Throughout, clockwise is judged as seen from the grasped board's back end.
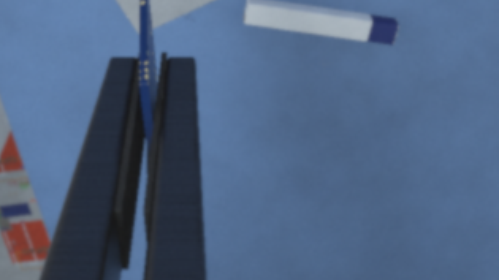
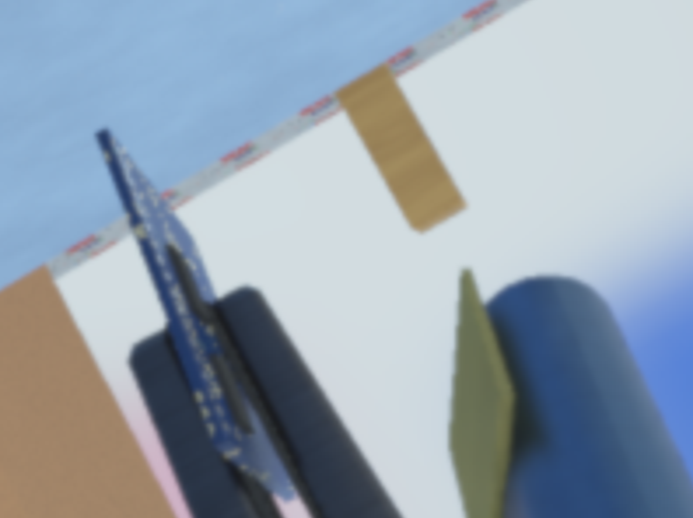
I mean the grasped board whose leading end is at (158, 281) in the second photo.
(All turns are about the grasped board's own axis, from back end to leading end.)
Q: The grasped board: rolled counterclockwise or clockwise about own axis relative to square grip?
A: Counterclockwise
